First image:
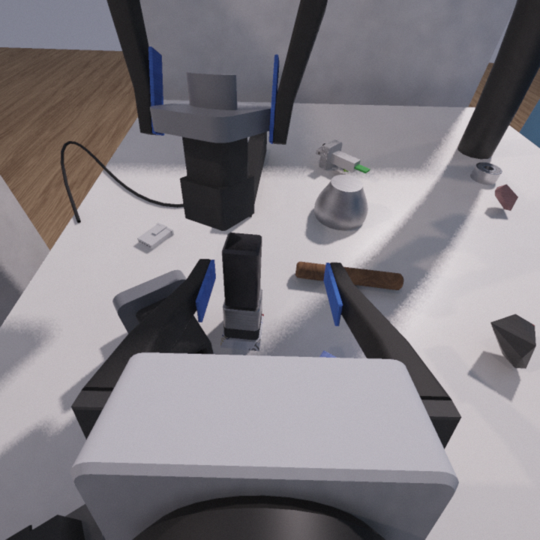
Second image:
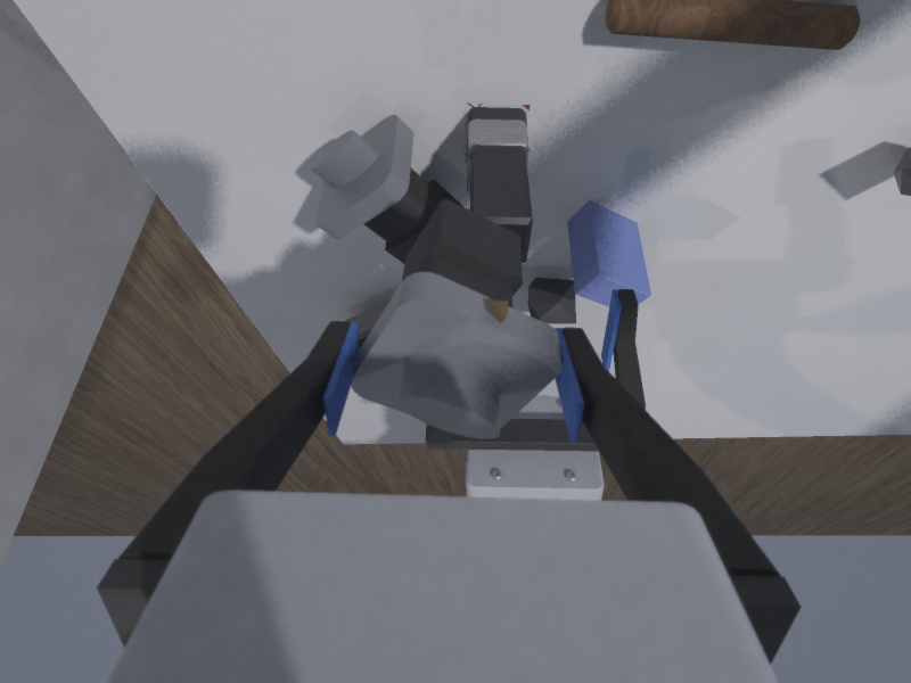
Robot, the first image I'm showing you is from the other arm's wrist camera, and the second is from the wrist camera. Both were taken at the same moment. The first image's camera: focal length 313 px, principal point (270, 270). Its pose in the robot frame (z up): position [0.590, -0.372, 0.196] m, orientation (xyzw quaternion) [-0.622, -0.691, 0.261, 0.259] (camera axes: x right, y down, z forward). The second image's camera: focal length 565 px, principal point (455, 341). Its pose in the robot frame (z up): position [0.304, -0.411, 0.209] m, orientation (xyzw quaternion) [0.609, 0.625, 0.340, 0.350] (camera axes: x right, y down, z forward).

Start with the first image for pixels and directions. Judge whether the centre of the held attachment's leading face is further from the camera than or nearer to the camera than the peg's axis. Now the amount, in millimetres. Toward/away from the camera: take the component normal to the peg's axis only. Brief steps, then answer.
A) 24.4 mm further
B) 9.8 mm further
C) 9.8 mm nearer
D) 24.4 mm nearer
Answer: The first image: leading end at (220, 215), peg at (242, 241)
The second image: leading end at (461, 249), peg at (500, 243)
Let g be the gap along the axis, d the offset away from the first image's camera, and s the offset to the right in the first image
s ≈ -12.1 mm
In the first image it looks 14.9 mm out along the axis: 0.83 g + 0.56 d + 0.02 s = 14.9
In the second image it looks 1.0 mm out along the axis: 0.65 g - 0.76 d - 0.07 s = 1.0
Solving: g = 11.7 mm, d = 9.8 mm
=> B

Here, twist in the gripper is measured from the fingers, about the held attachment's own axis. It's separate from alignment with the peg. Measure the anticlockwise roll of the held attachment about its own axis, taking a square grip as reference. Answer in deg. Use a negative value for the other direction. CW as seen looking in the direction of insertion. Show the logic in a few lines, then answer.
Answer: Across its leading end, its midline runs from (201, 209) to (241, 222)
Square in the fingers, that would run from (195, 214) to (245, 217)
So it's rolled about 28° clockwise
=> -28

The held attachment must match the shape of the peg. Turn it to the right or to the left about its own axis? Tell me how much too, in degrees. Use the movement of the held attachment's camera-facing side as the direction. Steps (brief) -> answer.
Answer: Across its leading end, its midline runs from (201, 209) to (241, 222)
Matched to the peg, that would run from (195, 214) to (245, 217)
So it's rolled about 27° to the left
=> right, 27°

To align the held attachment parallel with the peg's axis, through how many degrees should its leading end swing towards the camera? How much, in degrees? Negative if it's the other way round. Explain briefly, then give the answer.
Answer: If it were straight, the held attachment would be seen about 61° from end-on
It's seen about 65° from end-on
Its rear end leans 65 - 61 = 4° further from the camera, so its leading end points nearer to the camera
=> -4

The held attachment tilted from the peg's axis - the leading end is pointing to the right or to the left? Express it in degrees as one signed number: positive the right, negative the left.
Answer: 1

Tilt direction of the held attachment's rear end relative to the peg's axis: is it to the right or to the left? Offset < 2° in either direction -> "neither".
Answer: neither
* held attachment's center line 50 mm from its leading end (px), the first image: (213, 120)
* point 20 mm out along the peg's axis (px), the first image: (242, 210)
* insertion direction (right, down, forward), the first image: [-0.05, 0.78, 0.63]
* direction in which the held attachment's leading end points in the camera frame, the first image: [-0.02, 0.82, 0.57]
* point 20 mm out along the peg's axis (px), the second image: (502, 283)
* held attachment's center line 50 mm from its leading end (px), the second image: (454, 361)
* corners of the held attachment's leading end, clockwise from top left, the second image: (443, 196), (523, 236), (477, 294), (403, 261)
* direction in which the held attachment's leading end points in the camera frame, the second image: [0.05, -0.72, 0.69]
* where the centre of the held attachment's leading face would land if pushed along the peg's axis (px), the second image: (462, 226)
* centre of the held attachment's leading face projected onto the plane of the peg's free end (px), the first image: (221, 232)
